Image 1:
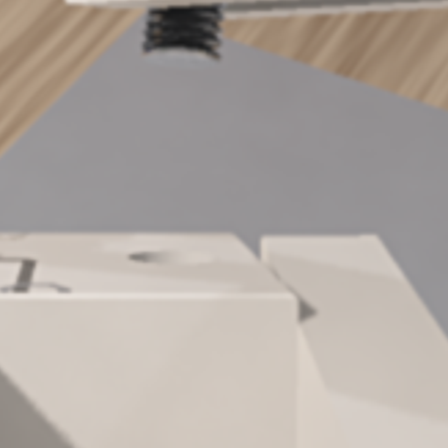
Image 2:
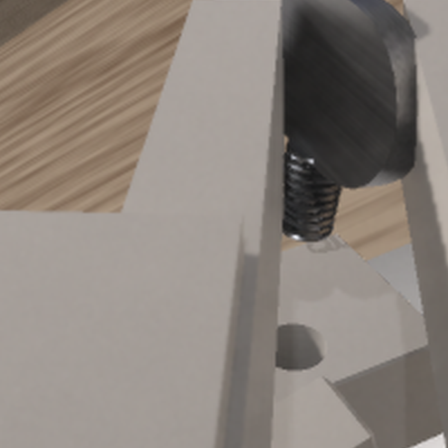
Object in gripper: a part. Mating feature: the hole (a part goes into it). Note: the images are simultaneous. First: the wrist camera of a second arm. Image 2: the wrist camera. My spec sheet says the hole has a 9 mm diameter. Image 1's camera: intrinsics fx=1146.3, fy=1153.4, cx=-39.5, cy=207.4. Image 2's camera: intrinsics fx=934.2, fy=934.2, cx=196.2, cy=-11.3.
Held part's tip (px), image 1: (180, 61)
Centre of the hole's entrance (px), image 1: (173, 257)
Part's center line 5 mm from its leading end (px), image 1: (185, 10)
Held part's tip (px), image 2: (301, 224)
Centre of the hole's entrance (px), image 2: (293, 346)
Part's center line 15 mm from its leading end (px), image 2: (324, 121)
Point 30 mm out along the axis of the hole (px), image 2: (289, 147)
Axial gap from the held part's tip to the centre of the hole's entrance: 19.0 mm
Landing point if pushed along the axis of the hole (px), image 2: (303, 347)
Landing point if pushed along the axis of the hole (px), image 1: (179, 255)

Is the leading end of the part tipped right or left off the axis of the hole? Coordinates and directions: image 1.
Left

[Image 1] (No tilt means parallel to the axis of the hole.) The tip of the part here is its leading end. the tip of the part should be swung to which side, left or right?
right

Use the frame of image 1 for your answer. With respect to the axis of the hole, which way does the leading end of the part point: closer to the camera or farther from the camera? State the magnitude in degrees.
10 degrees closer

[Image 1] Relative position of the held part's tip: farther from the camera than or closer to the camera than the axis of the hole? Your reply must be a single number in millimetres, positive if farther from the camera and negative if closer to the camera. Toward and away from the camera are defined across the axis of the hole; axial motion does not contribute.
1.2

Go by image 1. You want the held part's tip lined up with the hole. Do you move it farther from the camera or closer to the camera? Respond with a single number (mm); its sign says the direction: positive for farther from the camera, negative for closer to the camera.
-1.2

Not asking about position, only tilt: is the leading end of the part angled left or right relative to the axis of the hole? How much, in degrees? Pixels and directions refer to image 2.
11 degrees left

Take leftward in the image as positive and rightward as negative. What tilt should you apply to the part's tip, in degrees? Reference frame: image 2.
-11°
